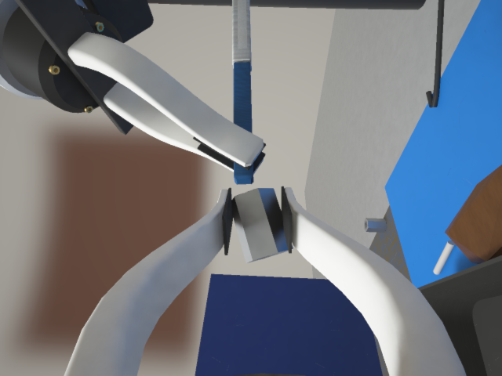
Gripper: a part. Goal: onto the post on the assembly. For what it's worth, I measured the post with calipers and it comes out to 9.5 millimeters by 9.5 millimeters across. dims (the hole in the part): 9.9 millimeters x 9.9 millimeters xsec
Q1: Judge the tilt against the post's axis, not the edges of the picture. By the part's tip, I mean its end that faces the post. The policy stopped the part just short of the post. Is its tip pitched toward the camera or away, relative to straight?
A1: Its tip is pitched toward the camera.

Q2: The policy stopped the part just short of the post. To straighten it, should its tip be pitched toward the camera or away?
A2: Its tip should be pitched away from the camera.

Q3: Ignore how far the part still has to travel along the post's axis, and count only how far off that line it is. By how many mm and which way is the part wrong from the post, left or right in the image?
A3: 3.3 mm right

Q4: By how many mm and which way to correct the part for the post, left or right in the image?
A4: 3.3 mm left

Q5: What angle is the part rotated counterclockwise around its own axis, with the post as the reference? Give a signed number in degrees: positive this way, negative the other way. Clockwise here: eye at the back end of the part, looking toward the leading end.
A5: +13.5

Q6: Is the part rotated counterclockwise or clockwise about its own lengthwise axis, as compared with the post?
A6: counterclockwise

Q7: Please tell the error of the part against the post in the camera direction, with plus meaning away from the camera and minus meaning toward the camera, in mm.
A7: -3.2 mm

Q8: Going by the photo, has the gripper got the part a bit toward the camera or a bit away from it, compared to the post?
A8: A bit toward the camera, 3.2 mm.

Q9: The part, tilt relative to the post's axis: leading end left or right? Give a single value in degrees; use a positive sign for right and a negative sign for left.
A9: -15.1

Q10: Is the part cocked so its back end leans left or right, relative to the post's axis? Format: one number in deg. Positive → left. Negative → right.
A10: -15.1
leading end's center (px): (251, 195)
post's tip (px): (243, 181)
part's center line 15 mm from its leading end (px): (260, 225)
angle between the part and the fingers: 57.7 deg
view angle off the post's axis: 68.0 deg
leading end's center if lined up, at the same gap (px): (244, 197)
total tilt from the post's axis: 16.0 deg
